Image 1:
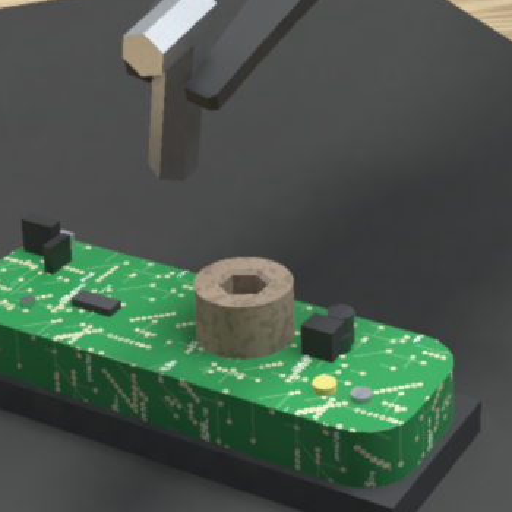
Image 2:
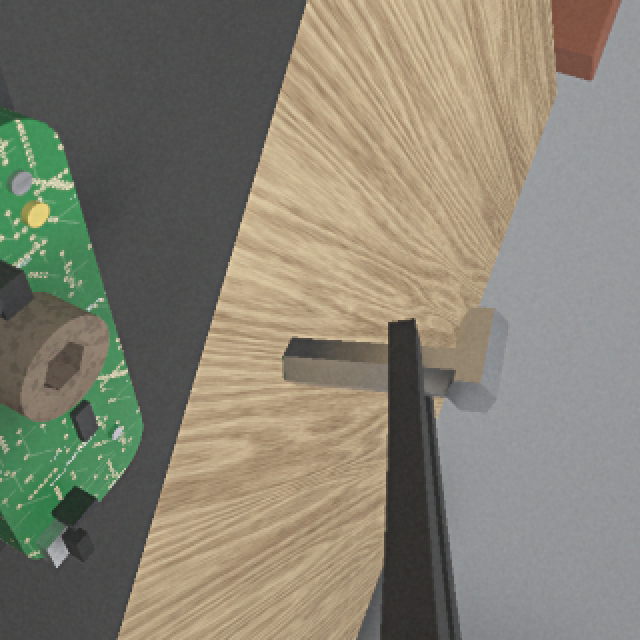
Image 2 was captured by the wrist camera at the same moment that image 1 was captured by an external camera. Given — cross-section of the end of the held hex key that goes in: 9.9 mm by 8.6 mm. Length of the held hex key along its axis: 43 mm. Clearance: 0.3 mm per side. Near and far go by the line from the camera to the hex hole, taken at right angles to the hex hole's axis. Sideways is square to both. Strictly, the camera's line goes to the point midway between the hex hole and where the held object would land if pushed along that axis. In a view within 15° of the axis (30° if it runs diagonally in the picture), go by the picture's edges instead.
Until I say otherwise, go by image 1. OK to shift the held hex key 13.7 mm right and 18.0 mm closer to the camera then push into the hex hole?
Not yet. That move goes the wrong way. Swing the held hex key's rear end 5° left and 17° farther from the camera, pivoting on its leading end. Shift the held hex key 13.7 mm right and 18.0 mm farther from the camera. Then slide it straight in.
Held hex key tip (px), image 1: [172, 167]
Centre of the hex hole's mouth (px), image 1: [243, 281]
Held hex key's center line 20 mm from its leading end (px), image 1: [177, 92]
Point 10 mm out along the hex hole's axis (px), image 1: [241, 241]
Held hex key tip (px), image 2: [291, 360]
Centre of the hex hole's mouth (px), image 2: [68, 367]
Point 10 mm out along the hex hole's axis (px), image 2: [107, 388]
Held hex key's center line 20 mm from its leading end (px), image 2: [383, 367]
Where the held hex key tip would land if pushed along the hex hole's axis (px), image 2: [147, 295]
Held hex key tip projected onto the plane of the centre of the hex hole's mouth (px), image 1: [181, 328]
